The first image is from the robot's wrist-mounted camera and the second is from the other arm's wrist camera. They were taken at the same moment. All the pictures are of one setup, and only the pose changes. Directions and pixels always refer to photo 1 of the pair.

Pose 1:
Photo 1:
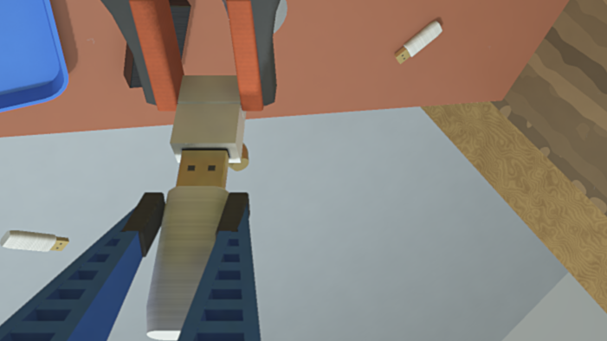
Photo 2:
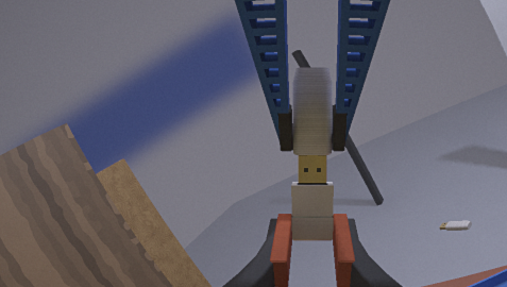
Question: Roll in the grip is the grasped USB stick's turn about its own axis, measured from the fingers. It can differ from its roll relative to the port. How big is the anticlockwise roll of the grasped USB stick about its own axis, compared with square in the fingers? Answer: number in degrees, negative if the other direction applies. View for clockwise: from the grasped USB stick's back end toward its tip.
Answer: 0

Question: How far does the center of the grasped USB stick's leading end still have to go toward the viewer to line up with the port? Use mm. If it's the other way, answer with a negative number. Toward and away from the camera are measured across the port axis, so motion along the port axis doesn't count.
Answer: 0.0
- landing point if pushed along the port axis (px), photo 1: (206, 153)
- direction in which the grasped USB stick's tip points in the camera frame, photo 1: [0.00, -0.83, 0.56]

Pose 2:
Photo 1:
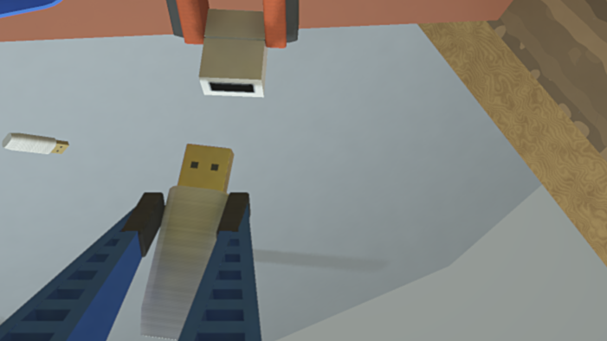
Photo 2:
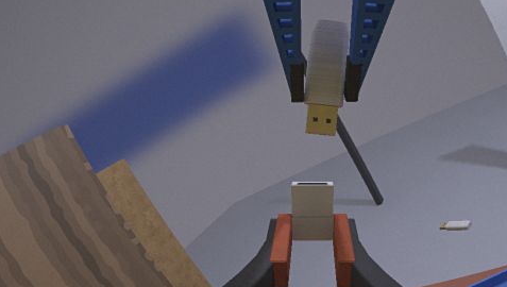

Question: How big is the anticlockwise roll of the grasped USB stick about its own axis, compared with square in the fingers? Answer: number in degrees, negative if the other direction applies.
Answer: 0

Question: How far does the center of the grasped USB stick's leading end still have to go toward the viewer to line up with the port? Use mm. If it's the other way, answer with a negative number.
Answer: -2.9
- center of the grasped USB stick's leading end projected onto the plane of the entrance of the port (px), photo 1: (219, 80)
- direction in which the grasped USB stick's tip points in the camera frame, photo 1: [0.12, -0.93, 0.35]
